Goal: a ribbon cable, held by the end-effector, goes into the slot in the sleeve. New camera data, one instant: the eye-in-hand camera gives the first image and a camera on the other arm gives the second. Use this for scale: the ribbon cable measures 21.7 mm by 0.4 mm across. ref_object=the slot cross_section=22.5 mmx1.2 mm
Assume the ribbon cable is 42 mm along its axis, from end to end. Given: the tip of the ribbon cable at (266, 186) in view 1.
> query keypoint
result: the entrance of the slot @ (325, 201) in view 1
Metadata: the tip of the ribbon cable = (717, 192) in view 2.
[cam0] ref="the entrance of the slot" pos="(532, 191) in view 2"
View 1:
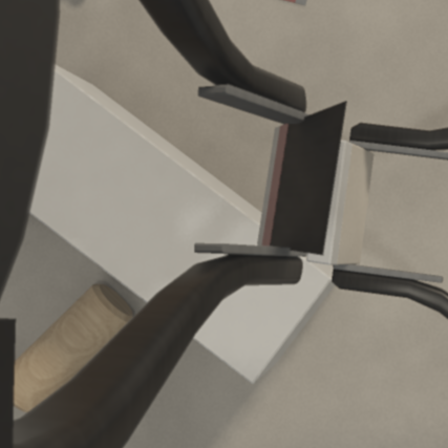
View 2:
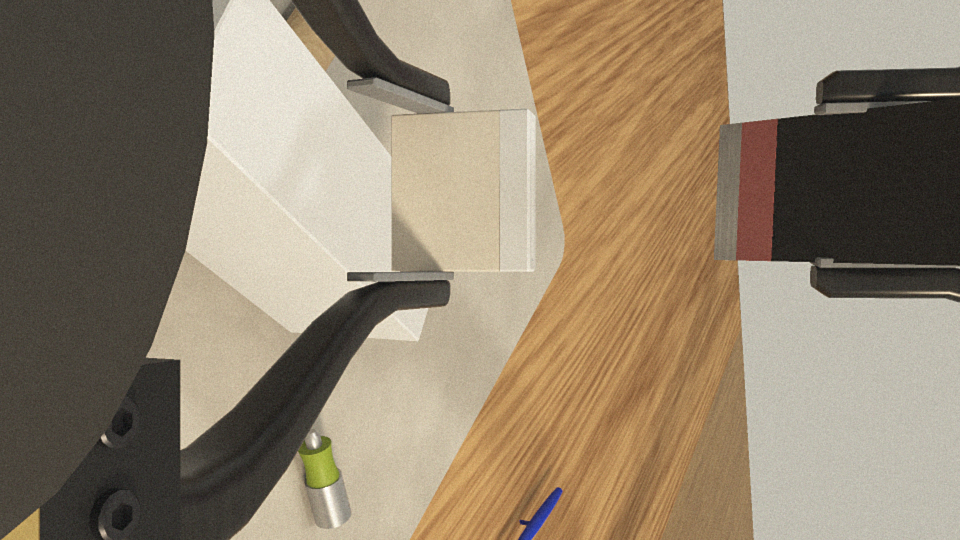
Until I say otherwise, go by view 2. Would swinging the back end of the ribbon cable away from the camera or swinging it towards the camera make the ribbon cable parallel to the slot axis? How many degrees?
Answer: away, 35°
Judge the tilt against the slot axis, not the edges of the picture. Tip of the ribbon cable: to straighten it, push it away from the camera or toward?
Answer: Toward
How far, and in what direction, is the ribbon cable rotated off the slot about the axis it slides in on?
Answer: 2 degrees clockwise
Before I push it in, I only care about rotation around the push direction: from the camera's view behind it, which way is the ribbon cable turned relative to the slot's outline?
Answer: Clockwise
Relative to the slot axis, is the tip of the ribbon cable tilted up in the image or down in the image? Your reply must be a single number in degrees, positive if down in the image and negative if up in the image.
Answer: 1
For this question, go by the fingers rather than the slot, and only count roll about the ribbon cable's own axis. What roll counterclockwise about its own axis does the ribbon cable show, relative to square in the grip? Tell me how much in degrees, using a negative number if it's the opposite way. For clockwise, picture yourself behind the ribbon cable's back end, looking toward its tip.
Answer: -7
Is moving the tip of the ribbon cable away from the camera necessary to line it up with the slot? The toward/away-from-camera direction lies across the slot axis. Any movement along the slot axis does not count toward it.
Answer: no
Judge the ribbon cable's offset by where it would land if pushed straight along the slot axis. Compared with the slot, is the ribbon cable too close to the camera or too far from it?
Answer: Too far
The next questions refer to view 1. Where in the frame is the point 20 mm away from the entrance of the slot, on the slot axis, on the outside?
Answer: (294, 195)
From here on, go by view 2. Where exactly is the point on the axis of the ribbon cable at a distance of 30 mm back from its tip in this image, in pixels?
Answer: (911, 183)
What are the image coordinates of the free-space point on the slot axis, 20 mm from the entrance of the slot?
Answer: (654, 188)
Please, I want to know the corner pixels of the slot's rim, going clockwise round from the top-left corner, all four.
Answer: (532, 123), (533, 124), (533, 258), (532, 258)
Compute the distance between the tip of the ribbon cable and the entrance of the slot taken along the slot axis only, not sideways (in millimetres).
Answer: 30 mm
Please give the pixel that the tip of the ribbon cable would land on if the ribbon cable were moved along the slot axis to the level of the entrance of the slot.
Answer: (534, 196)
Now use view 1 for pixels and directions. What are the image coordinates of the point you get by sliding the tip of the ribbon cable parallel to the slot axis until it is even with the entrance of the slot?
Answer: (317, 197)
